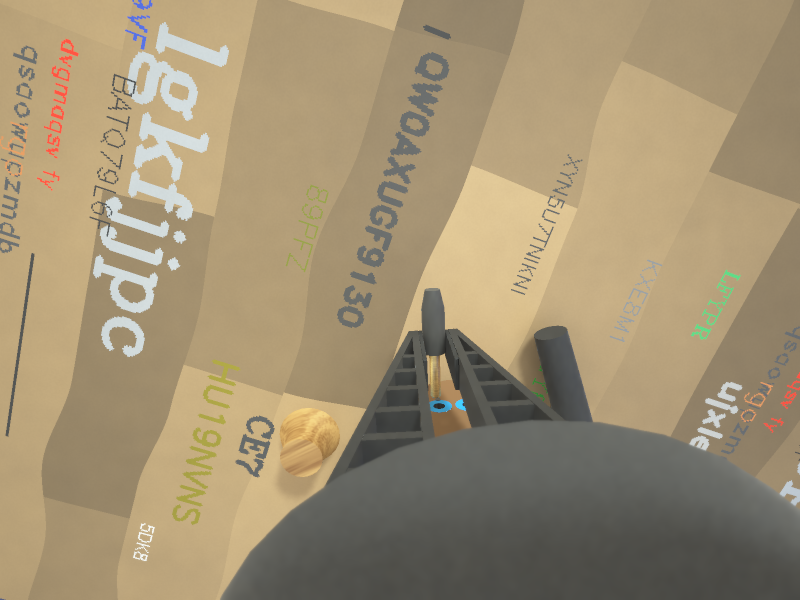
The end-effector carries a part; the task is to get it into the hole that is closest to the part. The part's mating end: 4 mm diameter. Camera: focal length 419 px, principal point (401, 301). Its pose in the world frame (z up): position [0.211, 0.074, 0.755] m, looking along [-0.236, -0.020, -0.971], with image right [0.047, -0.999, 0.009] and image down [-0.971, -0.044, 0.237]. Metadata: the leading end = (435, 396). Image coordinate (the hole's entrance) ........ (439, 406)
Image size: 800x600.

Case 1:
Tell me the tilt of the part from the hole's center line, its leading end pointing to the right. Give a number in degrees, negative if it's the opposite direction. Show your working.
Leading end at (435, 396)
30 mm back along its center line: (433, 320)
If it were straight, that would be at (433, 320)
The difference has a component of 0.0 px to the right
At about 2.75 px/mm, that's 0.0 / 2.75 = 0.0 mm
Its back end leans asin(0.0 / 30) = 0° that way
=> 0
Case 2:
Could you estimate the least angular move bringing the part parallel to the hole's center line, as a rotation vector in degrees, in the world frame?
[0, 0, 0]
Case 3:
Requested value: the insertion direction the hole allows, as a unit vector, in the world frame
[-1.00, -0.10, 0.00]
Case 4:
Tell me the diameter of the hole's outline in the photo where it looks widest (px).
12 px
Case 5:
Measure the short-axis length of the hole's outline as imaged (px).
6 px
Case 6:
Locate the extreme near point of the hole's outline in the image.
(439, 409)
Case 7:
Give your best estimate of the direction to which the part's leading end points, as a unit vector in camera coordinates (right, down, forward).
[0.05, 0.97, 0.24]
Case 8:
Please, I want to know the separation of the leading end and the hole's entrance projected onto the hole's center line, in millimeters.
4.1 mm
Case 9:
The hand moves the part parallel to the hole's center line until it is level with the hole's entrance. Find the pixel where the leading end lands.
(436, 406)
